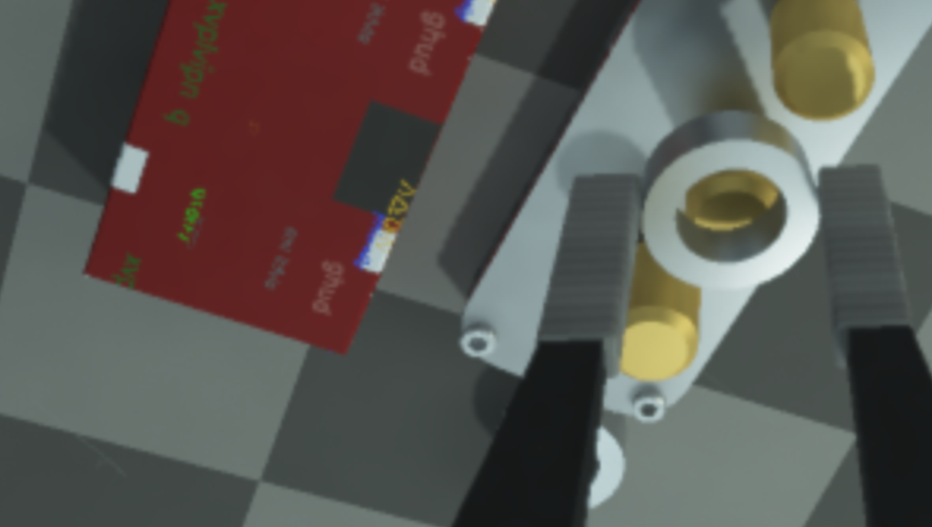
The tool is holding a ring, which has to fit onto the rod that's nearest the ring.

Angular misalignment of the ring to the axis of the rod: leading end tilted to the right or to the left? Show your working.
Leading end at [726, 183]
10 mm back along its center line: [733, 221]
If it were straight, that would be at [725, 221]
The difference has a component of 7.1 px to the right
At about 6.91 px/mm, that's 7.1 / 6.91 = 1.0 mm
Its back end leans asin(1.0 / 10) = 6° that way, so its leading end points to the left
Final answer: Left
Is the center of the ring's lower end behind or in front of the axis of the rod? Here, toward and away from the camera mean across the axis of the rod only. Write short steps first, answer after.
Leading end at [726, 183], rod at [733, 223]
Gap along the axis ≈ 3.0 mm
Pushed straight on, it lands at [726, 172]
Its miss has a component of 50.3 px toward the viewer
Scale that way ≈ 5.39 px/mm
Offset = 50.3 / 5.39 = 9.3 mm
Final answer: In front
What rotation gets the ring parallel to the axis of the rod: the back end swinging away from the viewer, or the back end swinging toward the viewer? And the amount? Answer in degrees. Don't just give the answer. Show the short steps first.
Leading end at [726, 183]
10 mm back along its center line: [733, 221]
If it were straight, that would be at [725, 221]
The difference has a component of 0.3 px away from the viewer
At about 5.77 px/mm, that's 0.3 / 5.77 = 0.1 mm
Its back end leans asin(0.1 / 10) = 1° that way, so its leading end points toward the viewer
Final answer: Toward, 1°
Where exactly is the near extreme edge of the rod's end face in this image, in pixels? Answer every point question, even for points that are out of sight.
[734, 190]
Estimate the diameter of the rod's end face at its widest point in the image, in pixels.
76 px
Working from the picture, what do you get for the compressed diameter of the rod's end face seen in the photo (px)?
63 px
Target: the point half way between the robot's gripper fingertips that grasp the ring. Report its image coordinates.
[729, 188]
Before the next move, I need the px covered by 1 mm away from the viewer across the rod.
5.3
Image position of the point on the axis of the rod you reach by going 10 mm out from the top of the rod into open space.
[733, 261]
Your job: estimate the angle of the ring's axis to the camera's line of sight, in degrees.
34°
